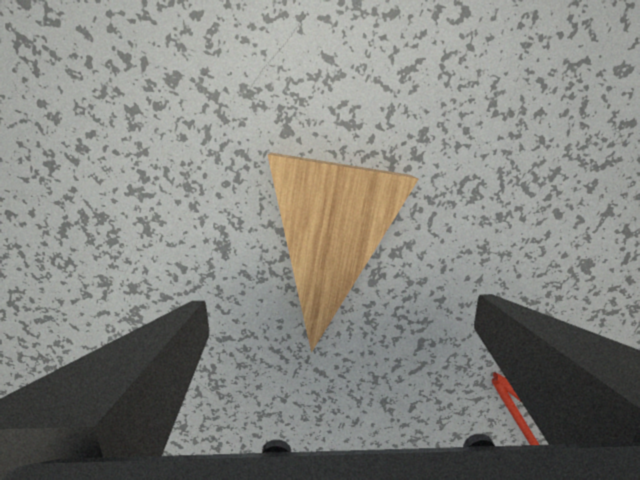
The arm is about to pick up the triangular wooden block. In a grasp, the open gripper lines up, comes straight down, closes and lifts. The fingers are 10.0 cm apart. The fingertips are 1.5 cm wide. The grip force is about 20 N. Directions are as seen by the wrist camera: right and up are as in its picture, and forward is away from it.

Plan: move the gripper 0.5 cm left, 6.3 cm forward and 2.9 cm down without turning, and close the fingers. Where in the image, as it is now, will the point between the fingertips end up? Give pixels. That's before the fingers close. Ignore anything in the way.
(325, 339)

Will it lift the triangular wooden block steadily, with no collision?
Yes.

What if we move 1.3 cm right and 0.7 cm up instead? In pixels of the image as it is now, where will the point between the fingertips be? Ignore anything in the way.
(377, 295)

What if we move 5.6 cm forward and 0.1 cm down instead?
(335, 293)
